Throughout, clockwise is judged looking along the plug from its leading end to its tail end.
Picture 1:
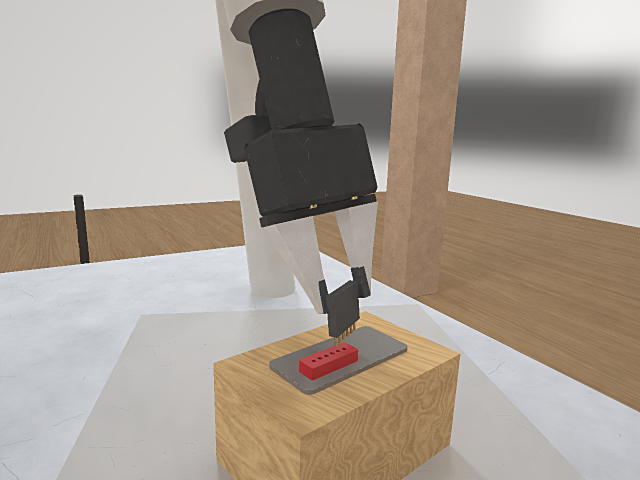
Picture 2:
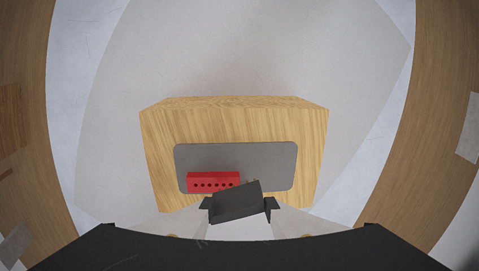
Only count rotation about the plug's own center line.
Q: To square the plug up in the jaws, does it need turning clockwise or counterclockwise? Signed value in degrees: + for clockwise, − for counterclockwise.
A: -19

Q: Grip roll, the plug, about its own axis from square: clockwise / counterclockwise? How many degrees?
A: clockwise, 19°
